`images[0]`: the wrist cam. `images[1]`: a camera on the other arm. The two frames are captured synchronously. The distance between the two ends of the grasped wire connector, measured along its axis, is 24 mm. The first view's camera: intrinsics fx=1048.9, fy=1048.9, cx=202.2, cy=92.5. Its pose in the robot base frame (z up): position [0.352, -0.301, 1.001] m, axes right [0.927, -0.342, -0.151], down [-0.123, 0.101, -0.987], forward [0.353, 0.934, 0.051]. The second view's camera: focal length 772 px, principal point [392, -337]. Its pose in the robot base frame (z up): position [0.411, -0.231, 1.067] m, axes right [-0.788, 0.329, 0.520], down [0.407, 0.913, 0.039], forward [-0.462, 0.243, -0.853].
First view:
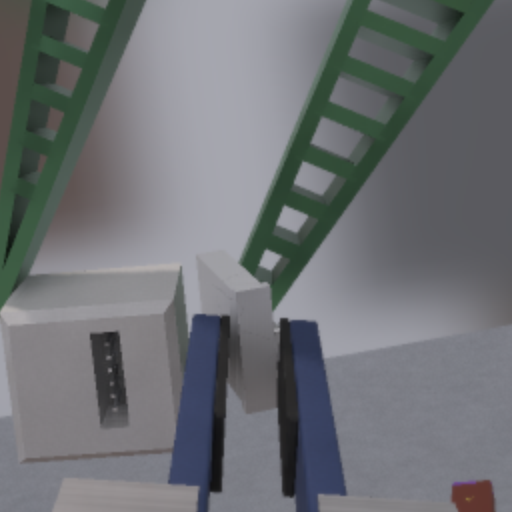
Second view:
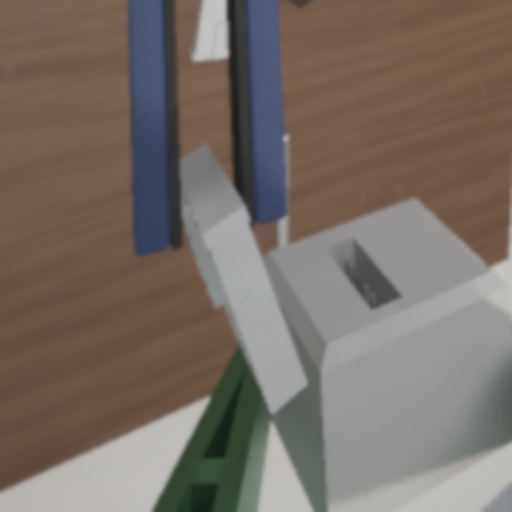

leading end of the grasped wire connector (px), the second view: [267, 354]
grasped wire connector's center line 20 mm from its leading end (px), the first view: [249, 340]
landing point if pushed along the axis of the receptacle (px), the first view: [214, 293]
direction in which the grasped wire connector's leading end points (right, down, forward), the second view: [0.34, 0.94, 0.01]
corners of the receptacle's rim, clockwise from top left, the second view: [324, 248], [353, 237], [403, 296], [371, 310]
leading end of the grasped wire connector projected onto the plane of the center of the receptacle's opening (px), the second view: [269, 387]
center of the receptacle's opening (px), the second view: [361, 271]
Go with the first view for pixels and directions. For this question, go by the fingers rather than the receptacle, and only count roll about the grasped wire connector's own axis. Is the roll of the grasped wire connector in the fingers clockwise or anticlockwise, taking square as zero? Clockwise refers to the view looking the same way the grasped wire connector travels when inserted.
anticlockwise
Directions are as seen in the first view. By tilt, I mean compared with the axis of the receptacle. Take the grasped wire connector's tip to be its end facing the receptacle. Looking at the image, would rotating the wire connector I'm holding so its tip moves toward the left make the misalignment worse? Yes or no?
Yes
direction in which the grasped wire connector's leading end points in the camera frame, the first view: [-0.27, -0.12, 0.96]
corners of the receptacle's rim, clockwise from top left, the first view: [89, 333], [119, 331], [130, 427], [101, 429]
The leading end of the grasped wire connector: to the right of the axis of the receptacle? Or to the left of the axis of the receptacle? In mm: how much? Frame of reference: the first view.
right, 15.1 mm
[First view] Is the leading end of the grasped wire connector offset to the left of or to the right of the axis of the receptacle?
right
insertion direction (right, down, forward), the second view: [0.07, 0.99, -0.14]
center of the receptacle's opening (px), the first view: [110, 380]
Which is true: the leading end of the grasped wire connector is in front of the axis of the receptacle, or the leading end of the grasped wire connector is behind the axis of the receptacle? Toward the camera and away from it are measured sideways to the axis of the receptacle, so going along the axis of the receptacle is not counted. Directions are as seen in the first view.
in front
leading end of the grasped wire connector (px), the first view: [214, 301]
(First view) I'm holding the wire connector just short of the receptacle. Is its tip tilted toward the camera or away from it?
Away from the camera.
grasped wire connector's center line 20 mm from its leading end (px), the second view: [215, 214]
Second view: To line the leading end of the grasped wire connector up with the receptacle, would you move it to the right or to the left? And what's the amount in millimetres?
right, 14.2 mm
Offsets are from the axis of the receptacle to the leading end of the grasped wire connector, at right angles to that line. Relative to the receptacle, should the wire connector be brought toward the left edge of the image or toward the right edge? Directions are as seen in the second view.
It should be brought toward the right edge.
